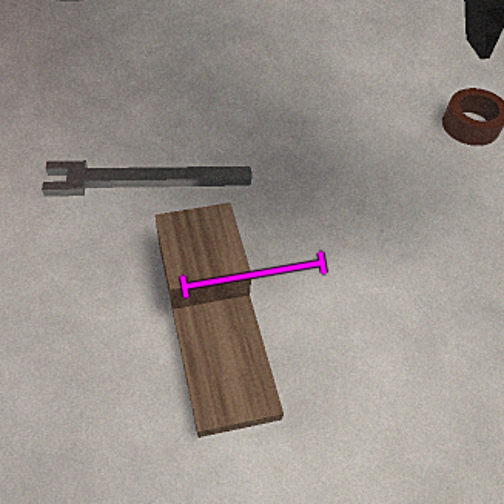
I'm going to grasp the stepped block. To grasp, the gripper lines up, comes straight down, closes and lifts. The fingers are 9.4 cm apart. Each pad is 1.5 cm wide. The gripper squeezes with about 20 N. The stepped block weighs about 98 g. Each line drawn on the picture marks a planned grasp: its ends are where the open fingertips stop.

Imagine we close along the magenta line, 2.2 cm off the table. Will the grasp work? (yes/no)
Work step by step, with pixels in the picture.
Open fingertips: [184, 286] and [322, 262]
Way in: a finger hits the stepped block at [181, 265].
Answer: no
